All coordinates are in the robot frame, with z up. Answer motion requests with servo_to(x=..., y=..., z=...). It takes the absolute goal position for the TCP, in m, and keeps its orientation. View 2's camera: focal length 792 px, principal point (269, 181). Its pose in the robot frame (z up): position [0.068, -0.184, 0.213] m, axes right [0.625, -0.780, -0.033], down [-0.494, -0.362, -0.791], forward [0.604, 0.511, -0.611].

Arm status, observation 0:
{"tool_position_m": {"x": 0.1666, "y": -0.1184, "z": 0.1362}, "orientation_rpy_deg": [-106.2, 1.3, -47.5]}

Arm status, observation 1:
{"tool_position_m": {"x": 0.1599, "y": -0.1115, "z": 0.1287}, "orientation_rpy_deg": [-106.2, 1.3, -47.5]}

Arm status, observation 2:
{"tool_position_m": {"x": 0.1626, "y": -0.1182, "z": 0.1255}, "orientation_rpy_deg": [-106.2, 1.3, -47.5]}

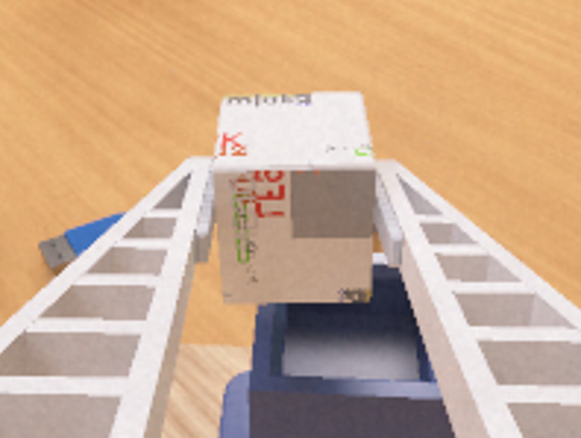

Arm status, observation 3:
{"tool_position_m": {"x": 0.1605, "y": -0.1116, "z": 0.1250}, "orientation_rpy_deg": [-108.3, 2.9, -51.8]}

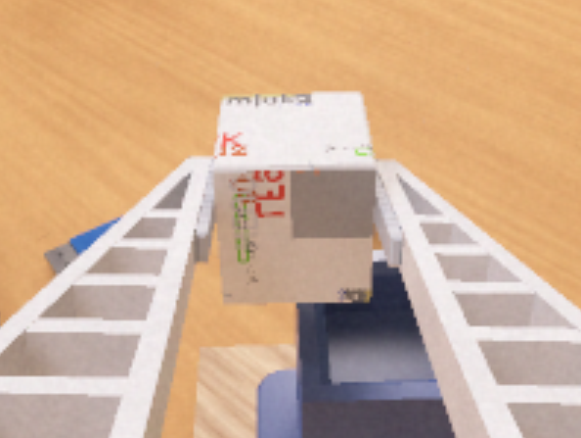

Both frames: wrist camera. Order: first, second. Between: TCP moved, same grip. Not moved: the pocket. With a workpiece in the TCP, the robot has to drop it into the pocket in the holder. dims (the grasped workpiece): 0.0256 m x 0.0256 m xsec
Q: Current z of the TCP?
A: 0.1250
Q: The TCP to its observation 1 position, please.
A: servo_to(x=0.1599, y=-0.1115, z=0.1287)
